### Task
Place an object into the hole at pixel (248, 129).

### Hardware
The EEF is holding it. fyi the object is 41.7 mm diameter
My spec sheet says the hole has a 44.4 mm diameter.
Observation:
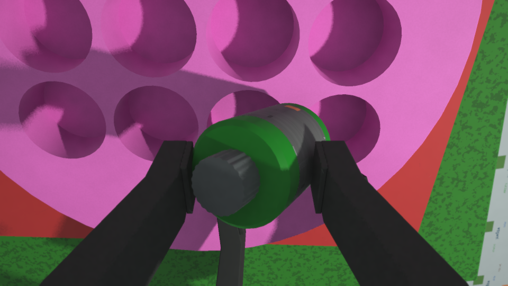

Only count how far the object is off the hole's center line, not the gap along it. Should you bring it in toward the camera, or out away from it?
In toward the camera

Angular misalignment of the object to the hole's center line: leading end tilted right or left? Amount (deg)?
26 degrees right

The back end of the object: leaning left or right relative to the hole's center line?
Left

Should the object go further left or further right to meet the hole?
left

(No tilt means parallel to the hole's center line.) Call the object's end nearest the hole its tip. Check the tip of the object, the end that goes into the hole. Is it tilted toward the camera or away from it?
Away from it

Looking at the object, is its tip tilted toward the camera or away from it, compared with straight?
away
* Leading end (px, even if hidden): (290, 144)
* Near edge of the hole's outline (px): (243, 90)
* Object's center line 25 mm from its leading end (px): (270, 156)
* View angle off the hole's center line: 25 degrees
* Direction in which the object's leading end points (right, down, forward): [0.45, -0.20, 0.87]
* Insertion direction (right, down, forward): [-0.01, -0.46, 0.89]
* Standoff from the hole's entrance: 15.6 mm
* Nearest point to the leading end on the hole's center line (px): (248, 143)
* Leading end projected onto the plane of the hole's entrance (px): (287, 130)
